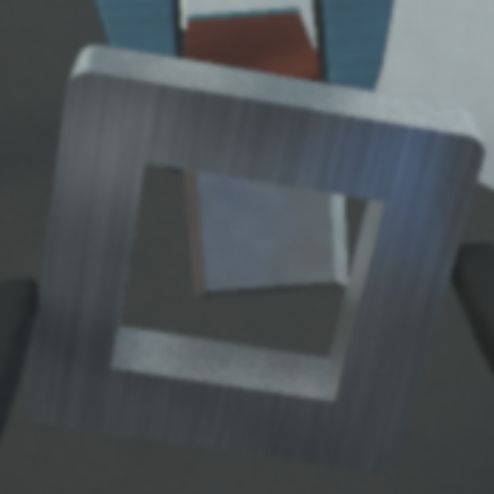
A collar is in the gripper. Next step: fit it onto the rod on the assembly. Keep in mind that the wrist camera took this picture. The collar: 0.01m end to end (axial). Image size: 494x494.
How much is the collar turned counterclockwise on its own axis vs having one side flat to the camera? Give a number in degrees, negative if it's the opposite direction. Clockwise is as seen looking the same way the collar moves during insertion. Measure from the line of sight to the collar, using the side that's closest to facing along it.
-11.0

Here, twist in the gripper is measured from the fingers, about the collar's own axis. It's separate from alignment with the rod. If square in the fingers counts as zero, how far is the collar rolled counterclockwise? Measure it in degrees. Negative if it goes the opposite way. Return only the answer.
-14.3
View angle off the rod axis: 20.7°
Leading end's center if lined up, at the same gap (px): (270, 248)
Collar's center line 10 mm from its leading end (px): (243, 286)

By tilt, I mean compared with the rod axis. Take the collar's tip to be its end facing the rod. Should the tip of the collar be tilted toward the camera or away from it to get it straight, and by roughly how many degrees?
Away from the camera, 6.6°

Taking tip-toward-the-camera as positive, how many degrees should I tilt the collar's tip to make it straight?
-6.6 degrees
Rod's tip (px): (267, 225)
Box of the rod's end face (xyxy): [196, 158, 335, 290]
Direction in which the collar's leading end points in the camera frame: [0.00, -0.39, 0.92]

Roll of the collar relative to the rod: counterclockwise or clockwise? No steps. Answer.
Clockwise

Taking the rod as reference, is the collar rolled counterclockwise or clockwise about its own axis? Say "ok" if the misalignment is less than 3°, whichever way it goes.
Clockwise
